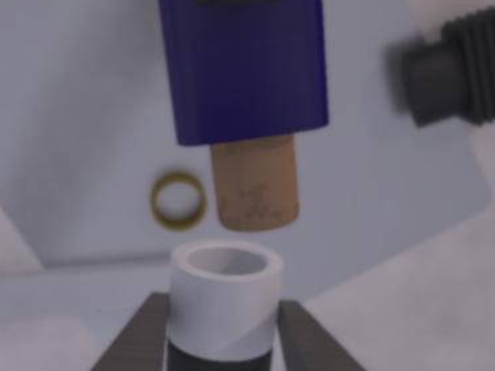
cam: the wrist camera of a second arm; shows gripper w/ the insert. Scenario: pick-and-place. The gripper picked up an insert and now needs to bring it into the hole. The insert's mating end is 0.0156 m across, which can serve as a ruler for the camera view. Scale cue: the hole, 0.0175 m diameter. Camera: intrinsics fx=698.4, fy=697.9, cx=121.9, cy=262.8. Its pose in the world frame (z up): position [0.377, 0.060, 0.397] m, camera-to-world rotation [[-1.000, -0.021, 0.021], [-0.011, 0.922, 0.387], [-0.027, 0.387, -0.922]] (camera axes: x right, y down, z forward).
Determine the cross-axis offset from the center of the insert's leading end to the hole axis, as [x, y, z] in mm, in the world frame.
[3.3, 0.0, -15.9]

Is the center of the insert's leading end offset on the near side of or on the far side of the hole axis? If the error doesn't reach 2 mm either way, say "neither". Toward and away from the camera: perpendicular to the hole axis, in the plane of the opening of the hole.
near side

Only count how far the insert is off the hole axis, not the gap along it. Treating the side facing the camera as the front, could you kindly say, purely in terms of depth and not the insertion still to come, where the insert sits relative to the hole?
In front of it

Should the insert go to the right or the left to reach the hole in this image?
The left

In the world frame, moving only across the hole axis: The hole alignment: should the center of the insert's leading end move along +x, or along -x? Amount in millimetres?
+x, 3.3 mm

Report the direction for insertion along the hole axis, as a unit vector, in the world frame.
[0.01, 1.00, 0.00]

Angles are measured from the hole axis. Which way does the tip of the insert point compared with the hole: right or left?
Right

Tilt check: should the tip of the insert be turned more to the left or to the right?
left

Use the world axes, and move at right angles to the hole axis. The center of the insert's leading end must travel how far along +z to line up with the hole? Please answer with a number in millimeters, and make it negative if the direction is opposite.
-15.9

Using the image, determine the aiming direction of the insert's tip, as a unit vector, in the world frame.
[-0.17, 0.98, 0.02]

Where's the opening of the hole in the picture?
(226, 258)

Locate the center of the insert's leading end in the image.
(258, 218)

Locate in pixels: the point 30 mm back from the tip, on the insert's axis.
(243, 60)

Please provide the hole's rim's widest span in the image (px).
79 px

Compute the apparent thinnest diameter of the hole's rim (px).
29 px

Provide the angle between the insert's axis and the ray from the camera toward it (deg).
71.0 deg

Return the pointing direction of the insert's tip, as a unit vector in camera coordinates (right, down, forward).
[0.16, 0.92, 0.36]

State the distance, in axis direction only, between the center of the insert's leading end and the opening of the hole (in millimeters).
14.9 mm

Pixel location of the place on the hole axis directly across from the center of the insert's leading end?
(231, 194)

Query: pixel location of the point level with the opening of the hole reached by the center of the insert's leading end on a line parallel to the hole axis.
(251, 288)

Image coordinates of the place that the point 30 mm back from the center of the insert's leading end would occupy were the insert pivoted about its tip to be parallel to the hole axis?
(274, 58)
